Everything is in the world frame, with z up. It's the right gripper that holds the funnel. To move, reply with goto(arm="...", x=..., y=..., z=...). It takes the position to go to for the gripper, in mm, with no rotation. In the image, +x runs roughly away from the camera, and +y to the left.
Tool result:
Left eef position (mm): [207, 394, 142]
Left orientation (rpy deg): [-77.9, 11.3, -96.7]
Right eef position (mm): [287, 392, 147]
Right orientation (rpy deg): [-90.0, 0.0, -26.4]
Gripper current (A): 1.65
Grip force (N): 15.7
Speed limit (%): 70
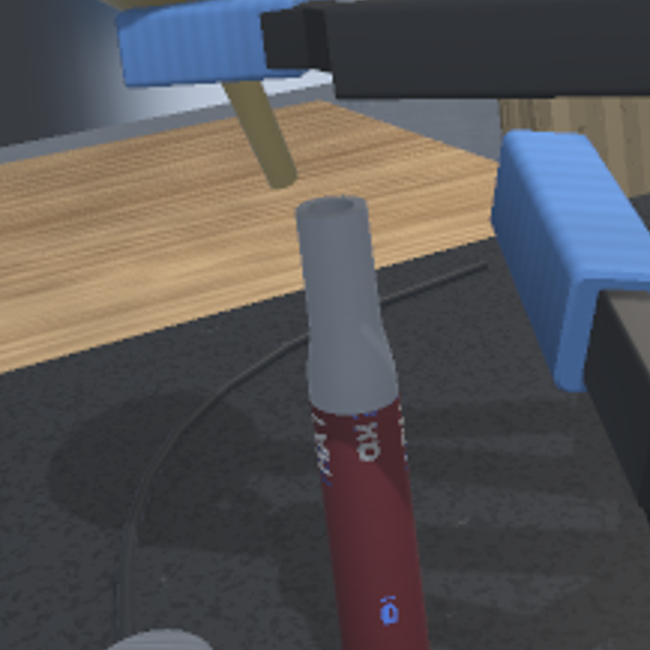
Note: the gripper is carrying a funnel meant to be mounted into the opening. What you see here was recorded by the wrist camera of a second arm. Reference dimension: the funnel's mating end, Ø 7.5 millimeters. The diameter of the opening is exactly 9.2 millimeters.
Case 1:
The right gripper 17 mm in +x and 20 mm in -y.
goto(arm="right", x=304, y=372, z=147)
